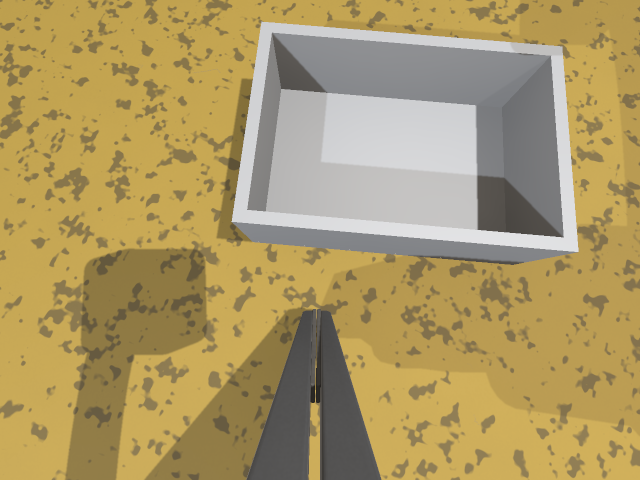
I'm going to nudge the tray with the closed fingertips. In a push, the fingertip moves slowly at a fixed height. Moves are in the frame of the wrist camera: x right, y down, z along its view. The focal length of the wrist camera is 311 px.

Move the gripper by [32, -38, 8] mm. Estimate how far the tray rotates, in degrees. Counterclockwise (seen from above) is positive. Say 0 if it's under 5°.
12
